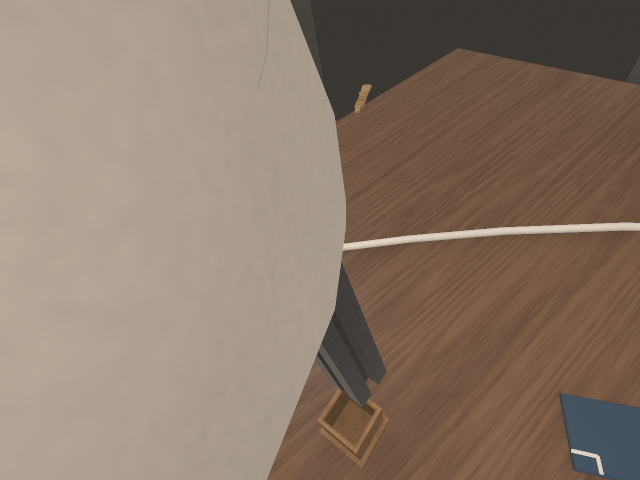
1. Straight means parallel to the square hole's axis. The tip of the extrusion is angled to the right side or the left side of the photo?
It is angled to the right side.
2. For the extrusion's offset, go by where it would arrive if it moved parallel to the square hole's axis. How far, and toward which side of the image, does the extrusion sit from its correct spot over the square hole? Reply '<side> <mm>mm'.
right 6.3mm
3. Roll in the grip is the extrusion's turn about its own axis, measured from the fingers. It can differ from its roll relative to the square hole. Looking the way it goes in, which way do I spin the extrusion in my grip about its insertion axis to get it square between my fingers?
Counterclockwise
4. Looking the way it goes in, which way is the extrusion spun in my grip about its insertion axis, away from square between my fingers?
Clockwise
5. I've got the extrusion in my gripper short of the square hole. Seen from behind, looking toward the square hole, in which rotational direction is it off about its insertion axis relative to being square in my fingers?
Clockwise
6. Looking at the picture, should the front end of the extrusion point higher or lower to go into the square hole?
higher
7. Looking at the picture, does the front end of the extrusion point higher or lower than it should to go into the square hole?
lower
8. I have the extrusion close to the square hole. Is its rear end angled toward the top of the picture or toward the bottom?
Top
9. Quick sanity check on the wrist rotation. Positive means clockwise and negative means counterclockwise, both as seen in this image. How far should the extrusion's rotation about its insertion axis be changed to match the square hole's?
-3°
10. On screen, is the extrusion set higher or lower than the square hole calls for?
higher
